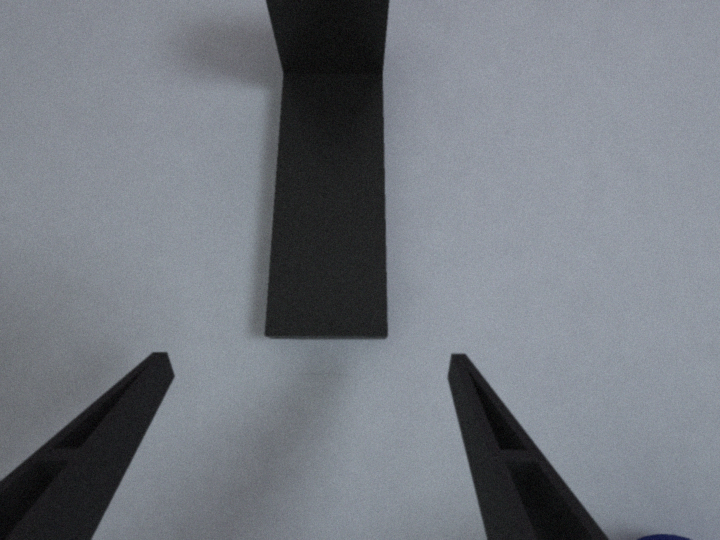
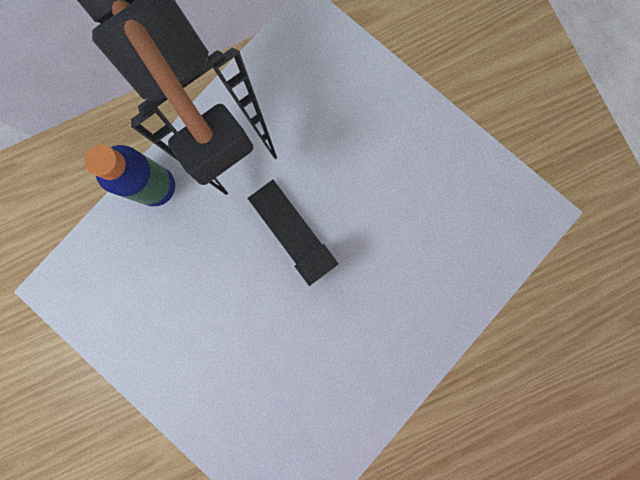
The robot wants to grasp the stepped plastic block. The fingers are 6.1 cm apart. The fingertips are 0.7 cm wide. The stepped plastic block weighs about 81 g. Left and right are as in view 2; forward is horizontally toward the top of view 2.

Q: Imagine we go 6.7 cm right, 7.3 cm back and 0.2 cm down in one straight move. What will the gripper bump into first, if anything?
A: Nothing
